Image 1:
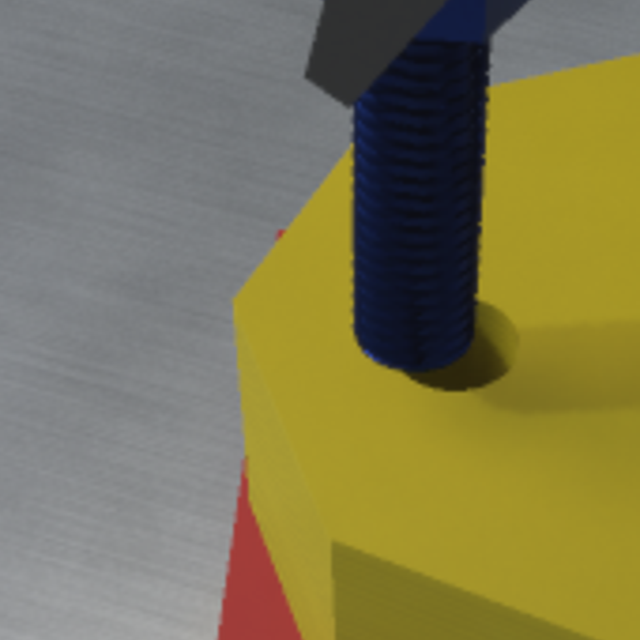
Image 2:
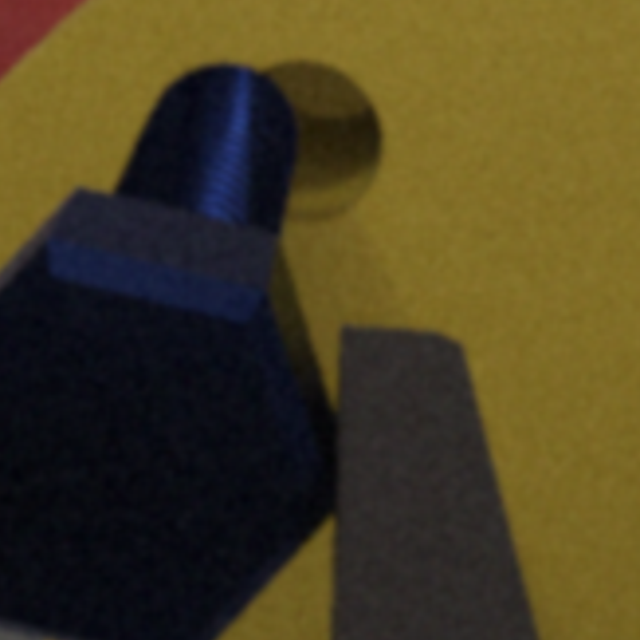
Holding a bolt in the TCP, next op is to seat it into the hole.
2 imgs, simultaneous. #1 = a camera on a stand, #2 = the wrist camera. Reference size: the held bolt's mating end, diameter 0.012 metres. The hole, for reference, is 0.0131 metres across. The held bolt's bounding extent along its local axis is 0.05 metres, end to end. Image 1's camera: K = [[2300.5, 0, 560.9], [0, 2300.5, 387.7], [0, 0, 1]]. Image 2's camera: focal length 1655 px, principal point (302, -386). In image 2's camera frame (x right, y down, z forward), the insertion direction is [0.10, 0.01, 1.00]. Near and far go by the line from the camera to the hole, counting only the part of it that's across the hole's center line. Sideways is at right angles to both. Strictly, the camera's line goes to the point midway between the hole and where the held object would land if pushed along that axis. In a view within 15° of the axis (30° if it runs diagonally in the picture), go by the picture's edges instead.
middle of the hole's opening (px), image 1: (454, 343)
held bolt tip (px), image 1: (414, 332)
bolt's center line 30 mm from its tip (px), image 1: (420, 84)
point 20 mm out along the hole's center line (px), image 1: (456, 194)
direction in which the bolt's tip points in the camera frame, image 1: [-0.06, 0.70, 0.71]
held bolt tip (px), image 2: (223, 135)
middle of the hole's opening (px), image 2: (302, 141)
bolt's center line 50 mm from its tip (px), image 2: (112, 464)
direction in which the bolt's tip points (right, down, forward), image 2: [0.06, 0.00, 1.00]
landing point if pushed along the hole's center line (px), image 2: (234, 113)
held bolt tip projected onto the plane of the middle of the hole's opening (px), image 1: (414, 375)
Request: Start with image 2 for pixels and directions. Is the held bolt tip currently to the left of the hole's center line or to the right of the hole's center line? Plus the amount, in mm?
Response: left, 5.9 mm
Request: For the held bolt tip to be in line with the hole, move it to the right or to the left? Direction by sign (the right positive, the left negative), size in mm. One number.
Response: 5.9
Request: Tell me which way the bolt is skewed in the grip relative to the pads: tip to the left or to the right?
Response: right
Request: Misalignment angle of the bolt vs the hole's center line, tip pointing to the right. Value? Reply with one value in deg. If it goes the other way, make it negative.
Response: -2
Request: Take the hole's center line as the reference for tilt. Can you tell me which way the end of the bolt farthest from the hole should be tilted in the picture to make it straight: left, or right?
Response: Left
